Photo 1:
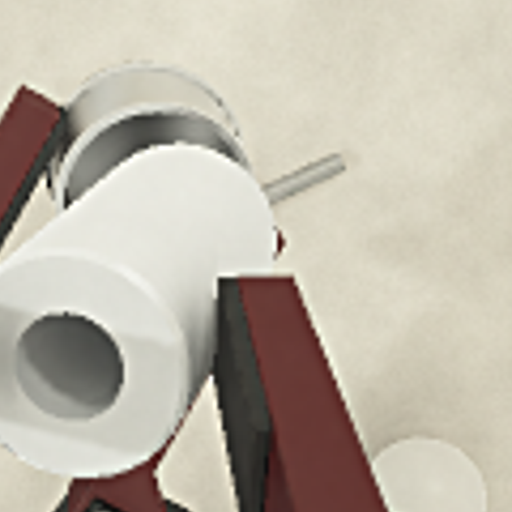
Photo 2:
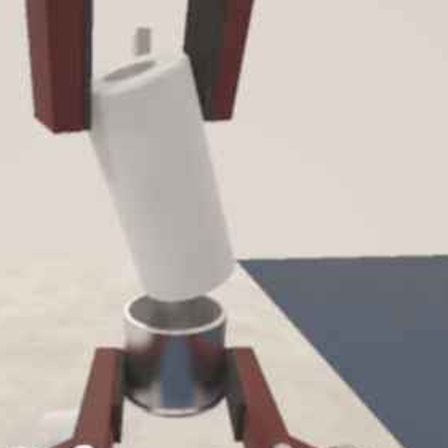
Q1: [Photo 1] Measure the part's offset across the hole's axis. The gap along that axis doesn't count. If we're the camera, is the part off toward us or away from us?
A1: away from us
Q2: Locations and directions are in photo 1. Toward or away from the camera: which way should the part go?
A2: Toward the camera
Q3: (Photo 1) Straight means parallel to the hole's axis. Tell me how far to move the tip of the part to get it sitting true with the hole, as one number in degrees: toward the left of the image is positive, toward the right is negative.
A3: 17°
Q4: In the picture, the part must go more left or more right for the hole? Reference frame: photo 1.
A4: More left
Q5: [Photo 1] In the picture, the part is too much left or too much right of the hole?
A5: Too much right
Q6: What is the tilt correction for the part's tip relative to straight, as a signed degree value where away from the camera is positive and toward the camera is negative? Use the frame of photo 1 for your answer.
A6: -6°
